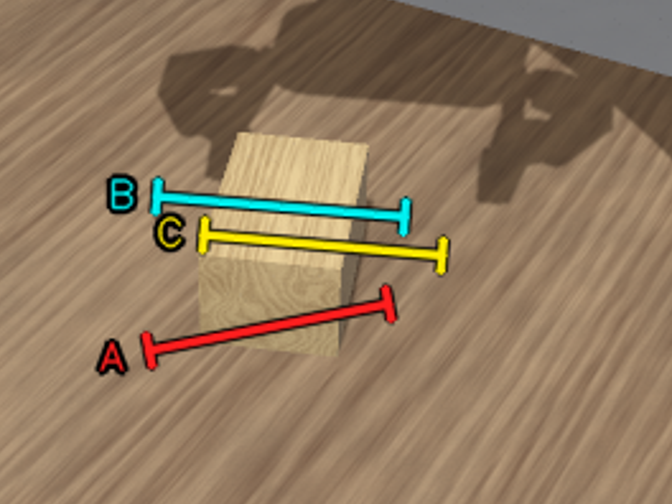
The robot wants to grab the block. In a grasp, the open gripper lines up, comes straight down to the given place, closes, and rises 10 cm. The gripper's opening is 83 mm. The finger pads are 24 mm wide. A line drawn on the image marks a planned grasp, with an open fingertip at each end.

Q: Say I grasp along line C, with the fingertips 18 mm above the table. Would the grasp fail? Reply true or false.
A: false
